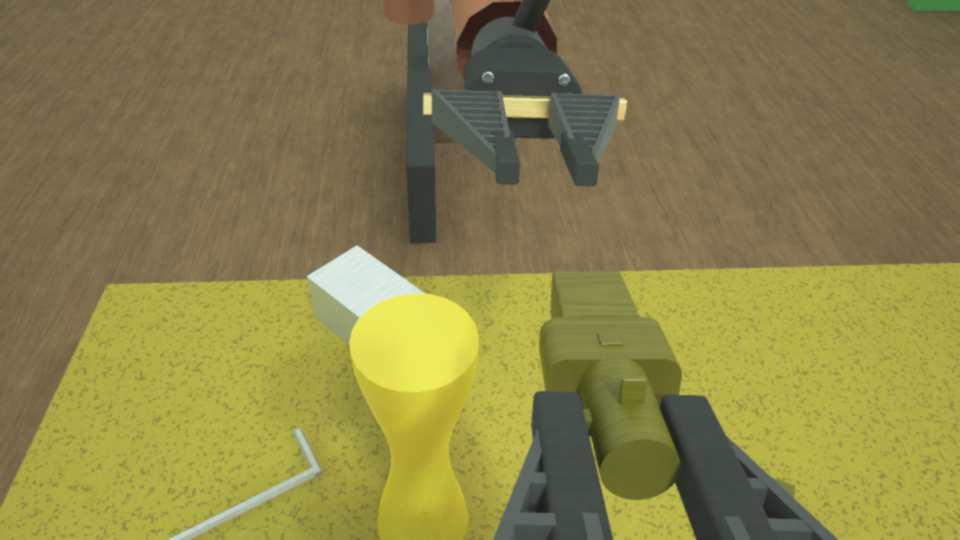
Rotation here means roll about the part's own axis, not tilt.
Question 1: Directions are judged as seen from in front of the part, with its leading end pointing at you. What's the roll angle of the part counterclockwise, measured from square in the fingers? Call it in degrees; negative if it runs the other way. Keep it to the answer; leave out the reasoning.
-2
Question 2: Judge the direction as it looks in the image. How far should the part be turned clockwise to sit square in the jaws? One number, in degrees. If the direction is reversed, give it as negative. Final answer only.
+2
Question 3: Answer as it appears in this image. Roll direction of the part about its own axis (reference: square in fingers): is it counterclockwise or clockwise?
counterclockwise
